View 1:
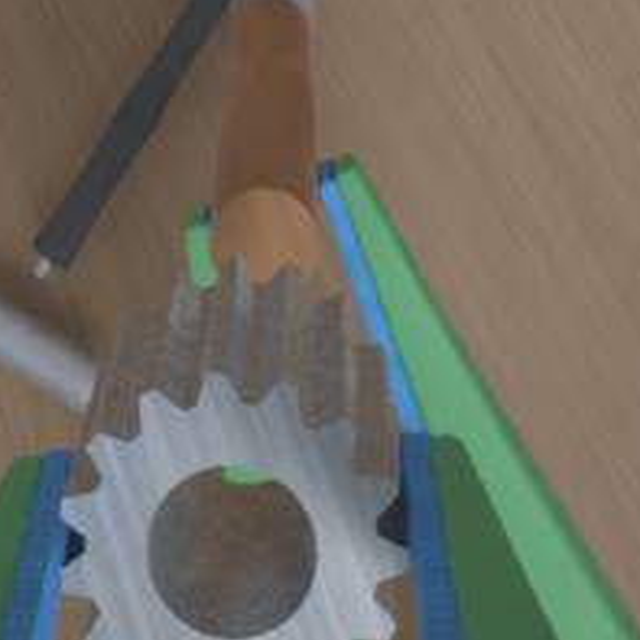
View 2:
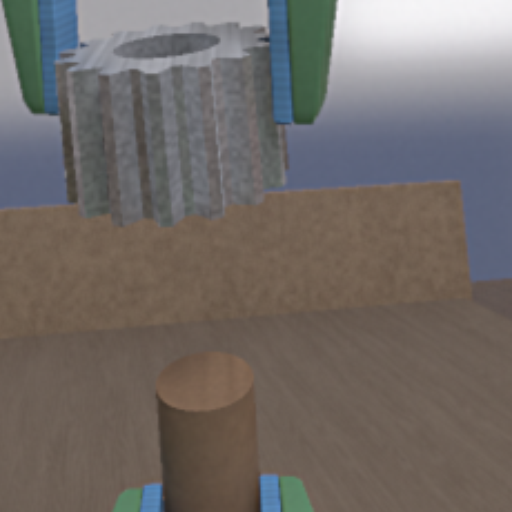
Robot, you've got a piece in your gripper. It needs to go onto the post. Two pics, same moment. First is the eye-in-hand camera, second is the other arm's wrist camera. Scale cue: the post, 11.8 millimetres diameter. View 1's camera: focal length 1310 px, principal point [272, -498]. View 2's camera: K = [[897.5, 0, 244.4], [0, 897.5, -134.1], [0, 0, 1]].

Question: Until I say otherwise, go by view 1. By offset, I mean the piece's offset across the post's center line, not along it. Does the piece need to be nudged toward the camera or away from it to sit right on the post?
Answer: Toward it
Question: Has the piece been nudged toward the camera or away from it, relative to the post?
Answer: Away from it
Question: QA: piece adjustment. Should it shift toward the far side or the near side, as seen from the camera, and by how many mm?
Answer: Near side, 1 mm
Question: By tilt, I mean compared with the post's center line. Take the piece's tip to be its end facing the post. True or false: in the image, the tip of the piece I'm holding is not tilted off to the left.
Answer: True
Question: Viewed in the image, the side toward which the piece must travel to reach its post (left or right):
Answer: Right
